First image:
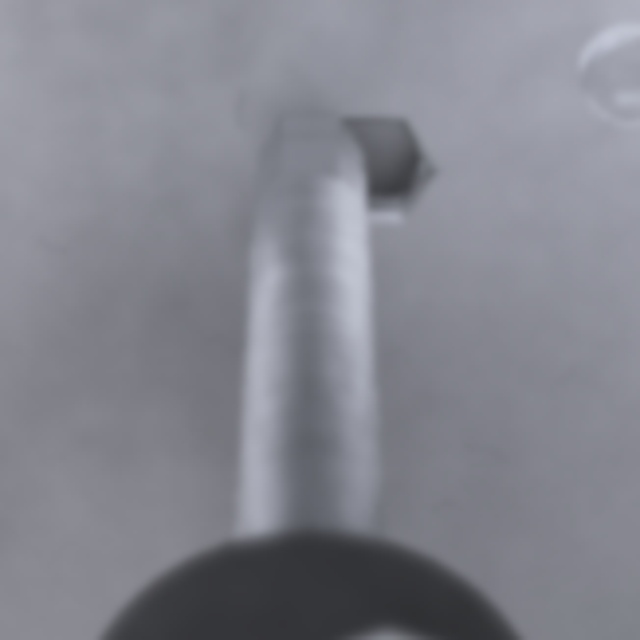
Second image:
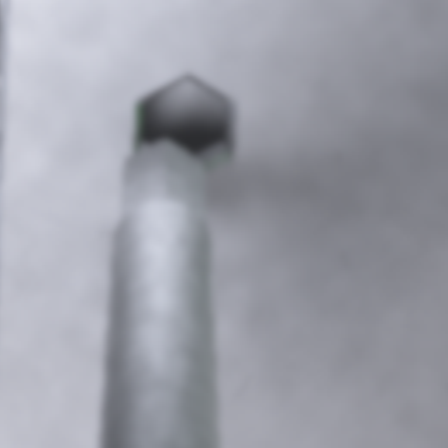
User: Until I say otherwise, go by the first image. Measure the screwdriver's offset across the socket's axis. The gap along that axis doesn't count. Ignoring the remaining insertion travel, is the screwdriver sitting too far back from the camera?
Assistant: No.
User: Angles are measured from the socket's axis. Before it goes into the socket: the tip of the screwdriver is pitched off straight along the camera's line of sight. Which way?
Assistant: Away from the lens
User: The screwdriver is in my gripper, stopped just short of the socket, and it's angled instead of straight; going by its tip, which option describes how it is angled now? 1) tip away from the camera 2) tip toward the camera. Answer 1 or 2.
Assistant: 1
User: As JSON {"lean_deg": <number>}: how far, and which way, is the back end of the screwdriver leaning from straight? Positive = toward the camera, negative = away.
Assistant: {"lean_deg": 5.5}
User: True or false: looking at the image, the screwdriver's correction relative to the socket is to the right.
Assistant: True
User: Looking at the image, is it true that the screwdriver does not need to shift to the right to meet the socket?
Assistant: No
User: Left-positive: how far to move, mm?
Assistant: -3.4 mm
